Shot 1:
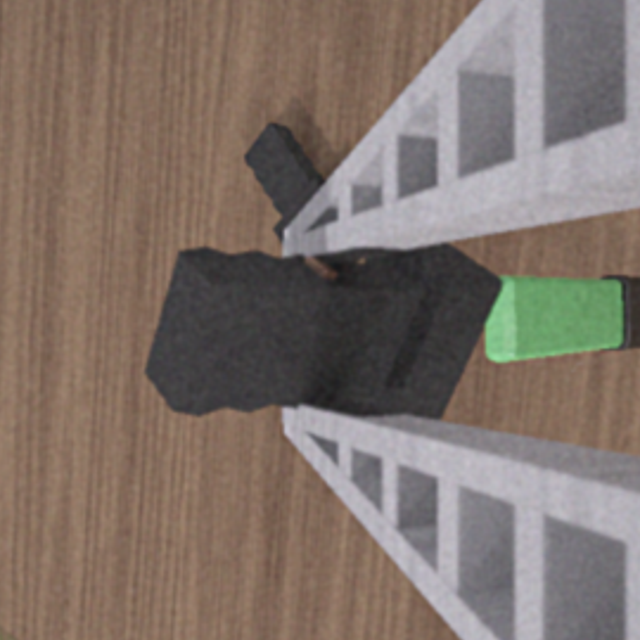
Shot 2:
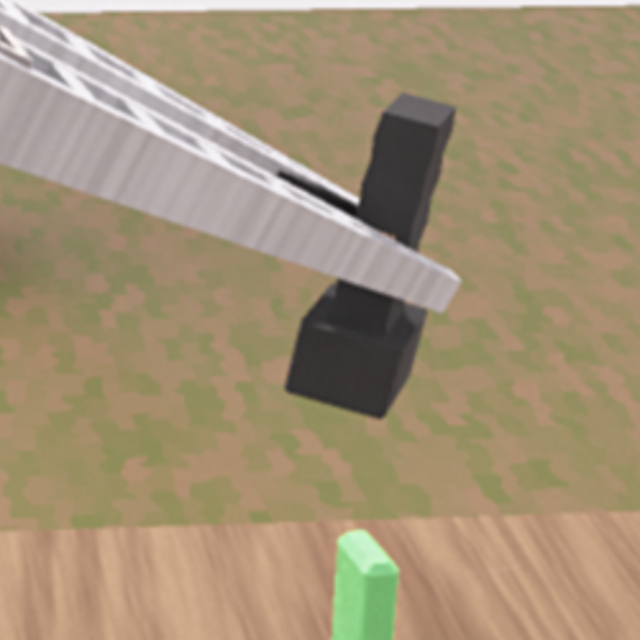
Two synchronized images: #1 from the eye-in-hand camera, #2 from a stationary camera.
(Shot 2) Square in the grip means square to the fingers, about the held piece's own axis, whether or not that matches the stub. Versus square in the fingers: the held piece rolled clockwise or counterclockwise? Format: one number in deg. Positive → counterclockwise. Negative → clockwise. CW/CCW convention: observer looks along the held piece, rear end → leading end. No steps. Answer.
-31

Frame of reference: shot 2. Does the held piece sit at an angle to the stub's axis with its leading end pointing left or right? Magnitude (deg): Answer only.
left, 11°

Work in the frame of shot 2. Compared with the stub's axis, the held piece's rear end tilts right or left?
right

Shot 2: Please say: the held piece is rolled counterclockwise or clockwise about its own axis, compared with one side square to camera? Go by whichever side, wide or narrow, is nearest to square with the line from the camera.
clockwise

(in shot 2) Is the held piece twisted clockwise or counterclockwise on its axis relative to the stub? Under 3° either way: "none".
clockwise

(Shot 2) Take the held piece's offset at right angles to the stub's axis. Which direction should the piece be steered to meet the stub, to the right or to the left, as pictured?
It should be steered to the right.

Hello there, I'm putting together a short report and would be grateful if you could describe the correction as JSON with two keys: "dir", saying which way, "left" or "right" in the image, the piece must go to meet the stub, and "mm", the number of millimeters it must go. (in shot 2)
{"dir": "right", "mm": 5.2}
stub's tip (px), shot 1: [496, 318]
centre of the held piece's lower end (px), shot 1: [434, 331]
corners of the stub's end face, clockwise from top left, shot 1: [488, 284], [502, 283], [504, 353], [489, 353]
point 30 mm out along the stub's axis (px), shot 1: [407, 322]
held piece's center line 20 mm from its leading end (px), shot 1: [339, 331]
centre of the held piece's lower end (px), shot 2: [348, 383]
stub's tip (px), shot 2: [368, 547]
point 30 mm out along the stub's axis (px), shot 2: [379, 383]
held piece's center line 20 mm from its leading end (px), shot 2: [377, 269]
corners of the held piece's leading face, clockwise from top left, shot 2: [315, 348], [411, 375], [382, 421], [281, 391]
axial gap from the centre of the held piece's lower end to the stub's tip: 29.8 mm
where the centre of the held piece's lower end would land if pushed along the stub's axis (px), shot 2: [338, 546]
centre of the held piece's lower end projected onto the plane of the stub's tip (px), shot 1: [520, 326]
